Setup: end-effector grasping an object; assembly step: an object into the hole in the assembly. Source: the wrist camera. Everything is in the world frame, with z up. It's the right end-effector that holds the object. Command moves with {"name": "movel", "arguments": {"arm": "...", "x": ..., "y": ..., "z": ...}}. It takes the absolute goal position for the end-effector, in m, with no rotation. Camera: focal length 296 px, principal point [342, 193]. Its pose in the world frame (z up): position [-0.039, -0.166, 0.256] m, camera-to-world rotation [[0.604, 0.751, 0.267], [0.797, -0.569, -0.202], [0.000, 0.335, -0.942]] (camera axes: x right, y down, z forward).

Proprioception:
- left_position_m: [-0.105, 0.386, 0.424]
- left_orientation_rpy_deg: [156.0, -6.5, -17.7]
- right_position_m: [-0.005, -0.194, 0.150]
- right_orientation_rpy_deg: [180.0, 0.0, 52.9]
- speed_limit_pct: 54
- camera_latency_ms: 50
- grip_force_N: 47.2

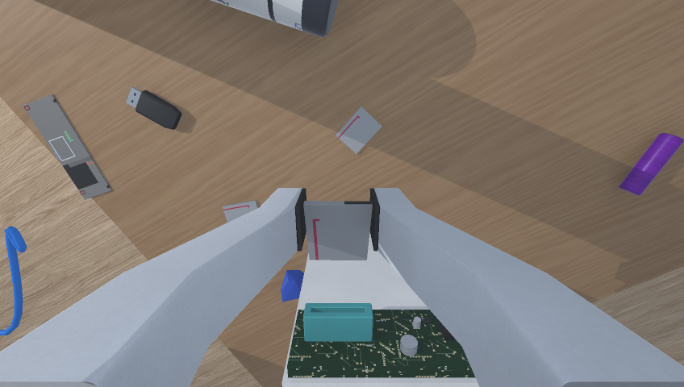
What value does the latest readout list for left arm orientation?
[156.0, -6.5, -17.7]
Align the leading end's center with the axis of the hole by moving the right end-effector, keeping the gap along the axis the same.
{"name": "movel", "arguments": {"arm": "right", "x": -0.005, "y": -0.194, "z": 0.148}}
